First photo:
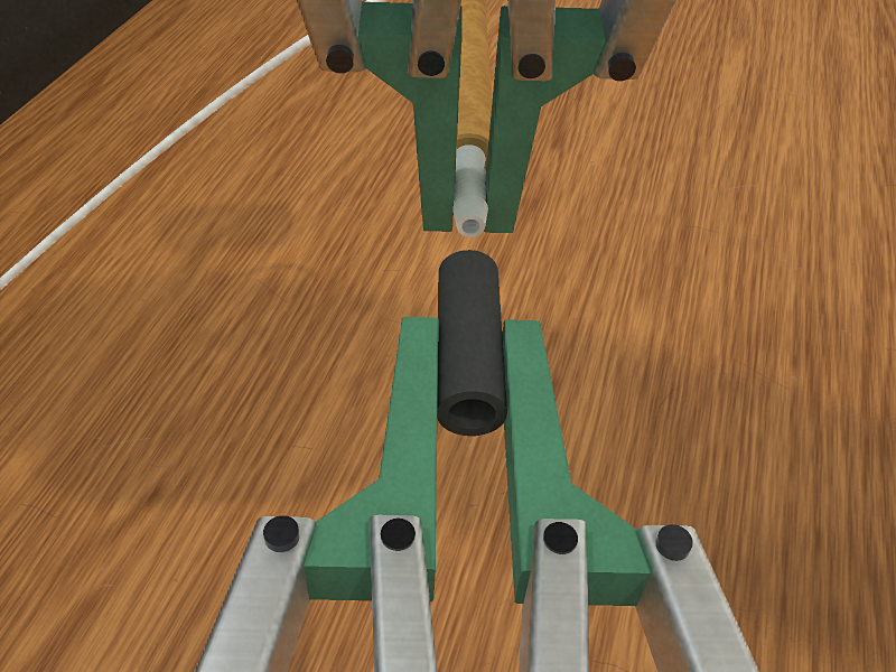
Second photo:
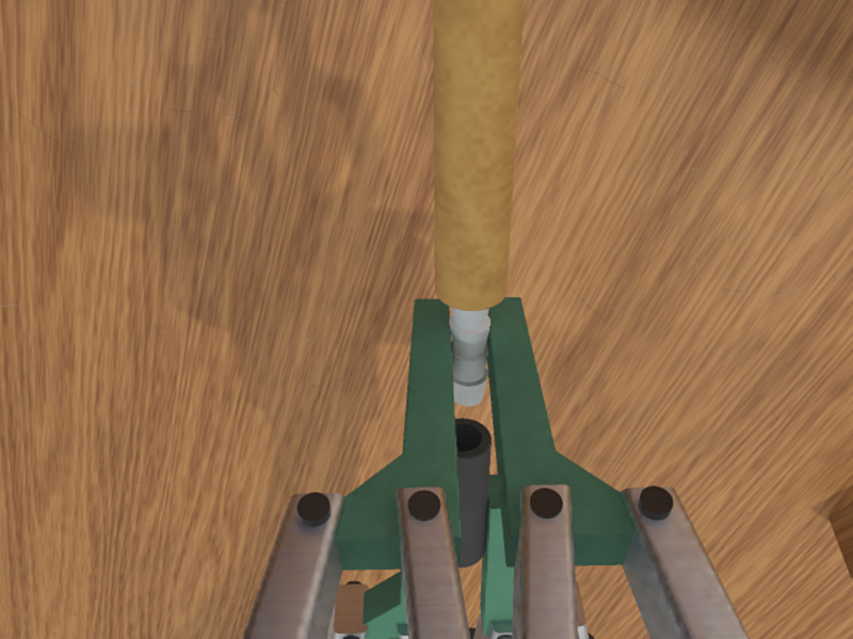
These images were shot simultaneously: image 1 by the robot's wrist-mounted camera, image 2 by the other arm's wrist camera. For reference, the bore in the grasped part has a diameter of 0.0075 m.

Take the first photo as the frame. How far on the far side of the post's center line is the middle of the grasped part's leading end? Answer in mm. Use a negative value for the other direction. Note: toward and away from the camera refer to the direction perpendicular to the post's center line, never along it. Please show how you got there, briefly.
The first photo: leading end at (468, 272), post at (470, 226)
The second photo: leading end at (462, 437), post at (467, 396)
Let g be the gap along the axis, d the offset away from the first photo's camera, and s the offset to the right in the first photo
s ≈ -0.8 mm
In the first photo it looks 8.4 mm out along the axis: 0.62 g + 0.79 d = 8.4
In the second photo it looks 8.0 mm out along the axis: 0.73 g - 0.68 d = 8.0
Solving: g = 12.1 mm, d = 1.2 mm
Final answer: 1.2
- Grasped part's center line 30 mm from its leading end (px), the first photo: (471, 394)
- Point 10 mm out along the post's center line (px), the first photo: (472, 259)
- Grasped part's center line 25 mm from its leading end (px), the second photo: (460, 519)
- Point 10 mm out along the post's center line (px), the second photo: (466, 434)
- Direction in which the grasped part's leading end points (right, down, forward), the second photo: [-0.01, -0.80, -0.60]
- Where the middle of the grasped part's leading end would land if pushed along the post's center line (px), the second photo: (463, 391)
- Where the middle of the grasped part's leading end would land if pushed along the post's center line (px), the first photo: (467, 231)

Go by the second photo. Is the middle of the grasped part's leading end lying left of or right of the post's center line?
Left

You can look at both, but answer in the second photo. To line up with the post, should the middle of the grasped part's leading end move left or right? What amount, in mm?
Right, 0.8 mm
